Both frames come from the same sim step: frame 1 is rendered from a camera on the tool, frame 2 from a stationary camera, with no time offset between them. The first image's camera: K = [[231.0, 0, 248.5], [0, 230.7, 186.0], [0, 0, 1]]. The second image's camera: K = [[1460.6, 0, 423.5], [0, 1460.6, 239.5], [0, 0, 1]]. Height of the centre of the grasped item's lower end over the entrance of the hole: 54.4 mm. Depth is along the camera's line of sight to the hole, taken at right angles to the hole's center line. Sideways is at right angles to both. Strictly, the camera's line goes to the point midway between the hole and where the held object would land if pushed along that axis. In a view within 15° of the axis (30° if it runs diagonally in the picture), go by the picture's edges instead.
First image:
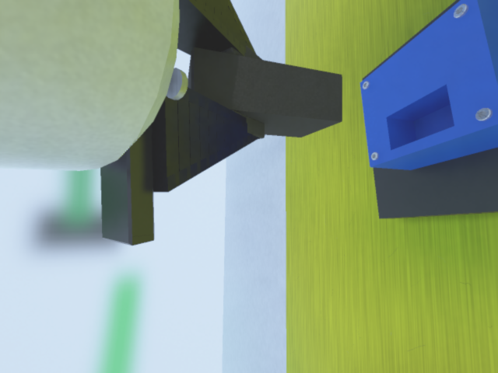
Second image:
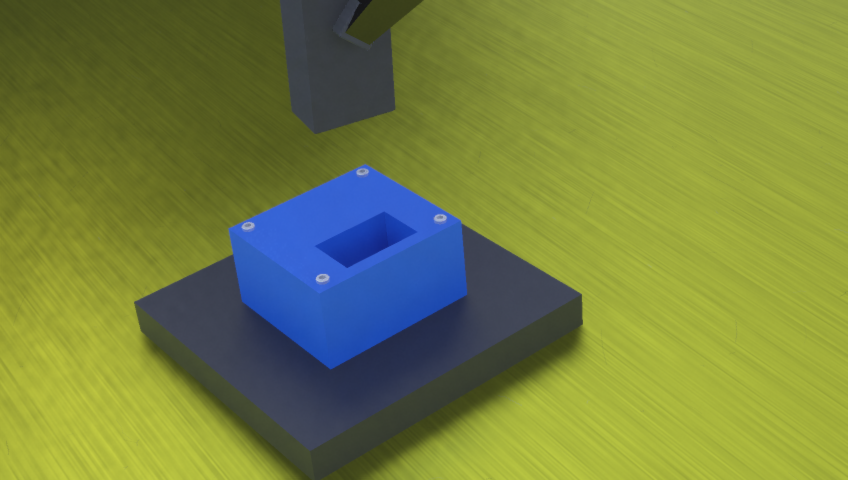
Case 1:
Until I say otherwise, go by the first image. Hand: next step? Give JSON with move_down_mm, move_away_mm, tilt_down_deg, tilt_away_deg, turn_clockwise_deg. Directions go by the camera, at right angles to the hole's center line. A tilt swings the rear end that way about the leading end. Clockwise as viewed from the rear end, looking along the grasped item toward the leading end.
{"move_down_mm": -1.7, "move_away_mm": -2.3, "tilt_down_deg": -1, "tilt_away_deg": 2, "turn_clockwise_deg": -10}
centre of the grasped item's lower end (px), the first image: [320, 110]
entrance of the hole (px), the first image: [415, 121]
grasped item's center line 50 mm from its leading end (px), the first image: [211, 97]
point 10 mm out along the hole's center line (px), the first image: [400, 118]
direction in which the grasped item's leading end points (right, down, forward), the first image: [0.95, 0.00, 0.31]
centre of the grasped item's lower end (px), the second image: [343, 112]
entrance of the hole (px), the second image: [366, 238]
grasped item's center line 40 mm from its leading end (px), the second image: [334, 7]
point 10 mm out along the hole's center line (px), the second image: [363, 216]
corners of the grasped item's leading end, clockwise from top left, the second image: [295, 113], [370, 91], [392, 111], [316, 134]
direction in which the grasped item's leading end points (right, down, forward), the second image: [0.04, 0.83, 0.56]
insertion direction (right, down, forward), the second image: [0.08, 0.83, 0.55]
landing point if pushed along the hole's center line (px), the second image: [360, 242]
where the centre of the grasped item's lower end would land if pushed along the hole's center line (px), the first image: [410, 123]
